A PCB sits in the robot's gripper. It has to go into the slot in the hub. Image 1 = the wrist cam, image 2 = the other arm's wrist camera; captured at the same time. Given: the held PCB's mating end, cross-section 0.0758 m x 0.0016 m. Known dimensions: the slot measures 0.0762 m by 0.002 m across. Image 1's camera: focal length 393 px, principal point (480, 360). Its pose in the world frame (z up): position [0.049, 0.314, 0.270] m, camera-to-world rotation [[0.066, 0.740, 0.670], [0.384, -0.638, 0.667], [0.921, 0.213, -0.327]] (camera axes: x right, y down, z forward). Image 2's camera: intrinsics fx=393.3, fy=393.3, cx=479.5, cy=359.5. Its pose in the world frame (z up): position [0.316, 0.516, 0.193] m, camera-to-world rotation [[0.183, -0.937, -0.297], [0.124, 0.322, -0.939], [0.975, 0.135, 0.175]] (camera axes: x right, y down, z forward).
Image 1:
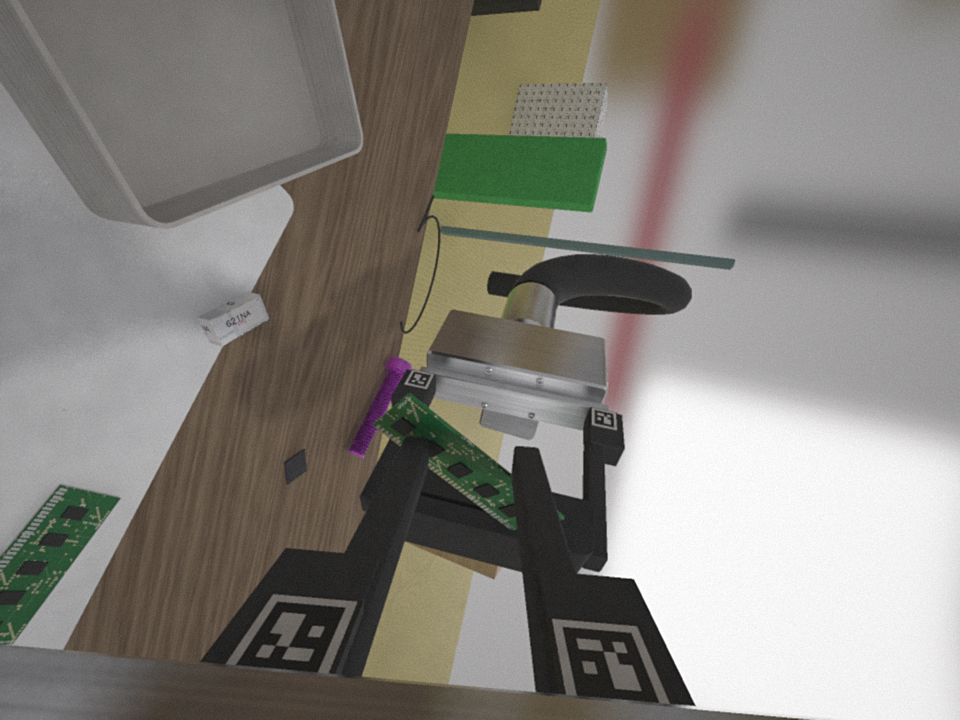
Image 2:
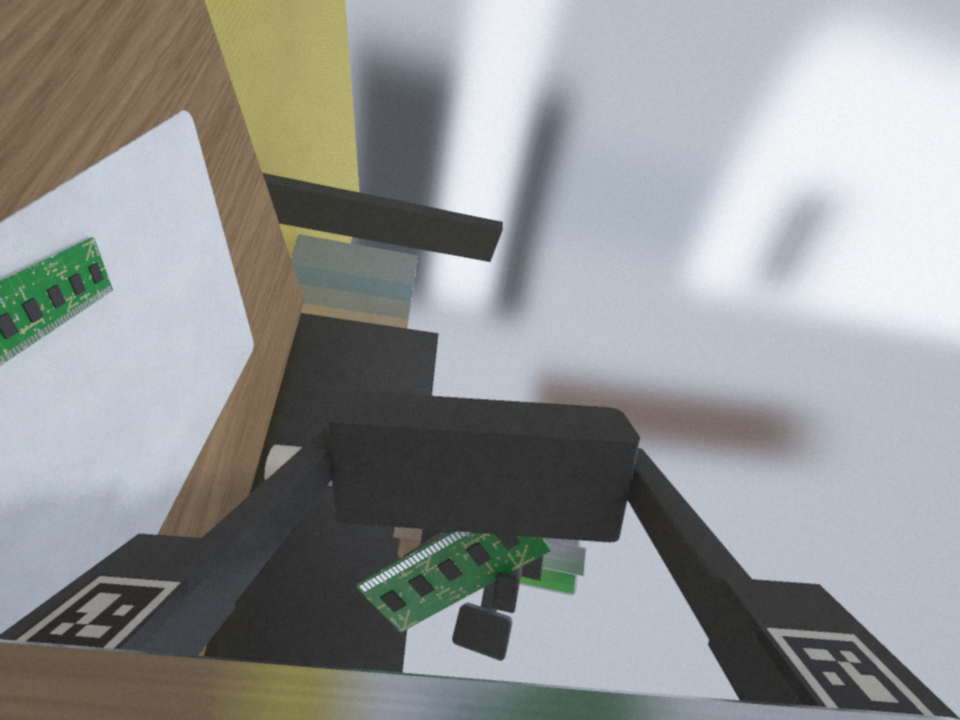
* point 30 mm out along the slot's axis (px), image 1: (470, 472)
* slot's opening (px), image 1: (467, 504)
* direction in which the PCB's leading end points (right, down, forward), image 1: [-0.56, 0.43, 0.71]
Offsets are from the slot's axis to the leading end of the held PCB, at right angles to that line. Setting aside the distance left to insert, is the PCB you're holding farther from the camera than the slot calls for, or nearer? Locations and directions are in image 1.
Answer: Farther
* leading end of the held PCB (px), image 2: (434, 542)
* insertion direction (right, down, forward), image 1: [-0.06, 0.70, 0.71]
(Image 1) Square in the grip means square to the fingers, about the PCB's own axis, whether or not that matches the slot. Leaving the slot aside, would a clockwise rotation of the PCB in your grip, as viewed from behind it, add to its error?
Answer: Yes
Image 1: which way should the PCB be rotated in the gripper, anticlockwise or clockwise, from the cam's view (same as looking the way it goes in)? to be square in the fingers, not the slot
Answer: anticlockwise
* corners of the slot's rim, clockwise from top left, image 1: (392, 483), (547, 522), (547, 527), (390, 487)
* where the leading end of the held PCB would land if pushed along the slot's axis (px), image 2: (434, 497)
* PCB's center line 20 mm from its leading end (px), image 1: (471, 467)
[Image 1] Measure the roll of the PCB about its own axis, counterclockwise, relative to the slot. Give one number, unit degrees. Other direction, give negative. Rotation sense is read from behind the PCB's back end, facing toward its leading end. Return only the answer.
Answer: -9
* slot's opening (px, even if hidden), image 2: (460, 501)
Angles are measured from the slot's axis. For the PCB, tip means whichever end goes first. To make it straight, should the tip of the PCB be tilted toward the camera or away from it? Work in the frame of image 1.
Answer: The tip should be tilted 14° toward the camera.
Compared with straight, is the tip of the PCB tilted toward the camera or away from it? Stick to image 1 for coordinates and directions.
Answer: The tip is tilted 14° away from the camera.
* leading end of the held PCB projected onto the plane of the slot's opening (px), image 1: (445, 502)
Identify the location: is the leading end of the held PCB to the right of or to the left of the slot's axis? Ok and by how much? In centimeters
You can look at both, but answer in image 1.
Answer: left, 1.0 cm
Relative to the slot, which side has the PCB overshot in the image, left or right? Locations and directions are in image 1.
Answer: Left
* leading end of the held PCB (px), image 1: (445, 478)
